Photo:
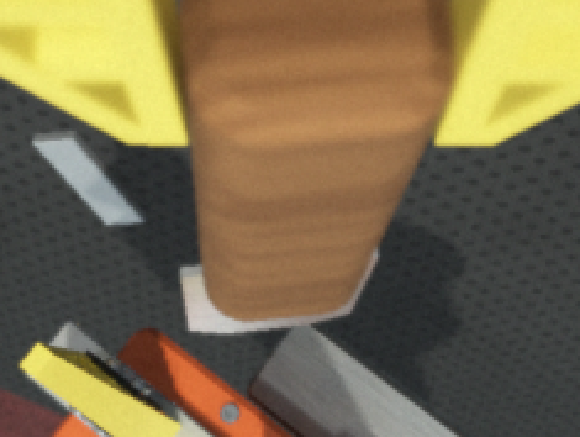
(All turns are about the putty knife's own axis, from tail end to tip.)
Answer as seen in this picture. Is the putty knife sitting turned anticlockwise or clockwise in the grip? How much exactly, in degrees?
7 degrees anticlockwise
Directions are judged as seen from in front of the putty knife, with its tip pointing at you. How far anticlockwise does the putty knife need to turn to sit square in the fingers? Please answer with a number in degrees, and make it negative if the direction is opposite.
7
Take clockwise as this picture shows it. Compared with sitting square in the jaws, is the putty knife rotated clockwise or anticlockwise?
Anticlockwise
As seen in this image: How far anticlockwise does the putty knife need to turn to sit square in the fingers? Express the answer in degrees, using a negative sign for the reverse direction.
-7
